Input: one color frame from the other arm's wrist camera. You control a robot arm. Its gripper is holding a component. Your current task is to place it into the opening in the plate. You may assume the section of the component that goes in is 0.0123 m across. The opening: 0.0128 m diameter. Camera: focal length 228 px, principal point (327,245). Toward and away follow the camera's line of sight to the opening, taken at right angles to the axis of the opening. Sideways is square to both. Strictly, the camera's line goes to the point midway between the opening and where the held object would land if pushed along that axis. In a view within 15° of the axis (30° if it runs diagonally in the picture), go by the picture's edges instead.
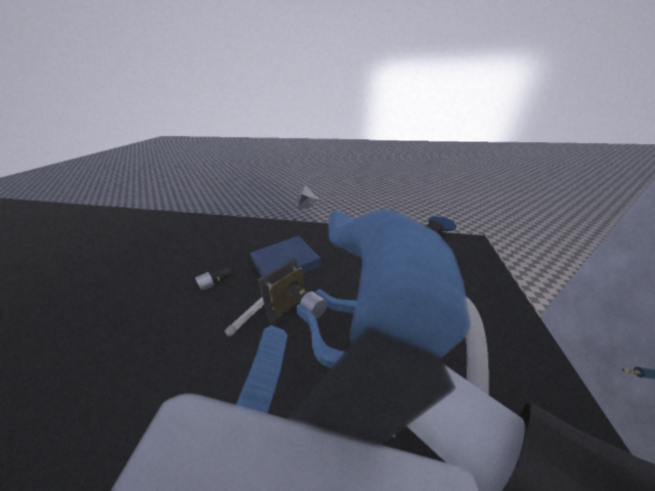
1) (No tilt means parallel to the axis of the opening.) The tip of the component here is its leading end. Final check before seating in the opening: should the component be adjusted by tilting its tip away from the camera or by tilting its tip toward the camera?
It should be adjusted by tilting its tip 5° toward the camera.

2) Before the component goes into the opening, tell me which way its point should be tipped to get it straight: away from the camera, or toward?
Toward

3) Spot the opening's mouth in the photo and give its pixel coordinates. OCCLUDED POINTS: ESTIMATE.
(293,285)

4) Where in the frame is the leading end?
(292,288)

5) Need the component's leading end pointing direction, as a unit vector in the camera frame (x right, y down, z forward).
[-0.70, -0.33, 0.64]

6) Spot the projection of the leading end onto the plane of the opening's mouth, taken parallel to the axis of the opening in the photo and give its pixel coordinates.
(291,287)

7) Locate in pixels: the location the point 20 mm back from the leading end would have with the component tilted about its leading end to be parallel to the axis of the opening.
(303,297)
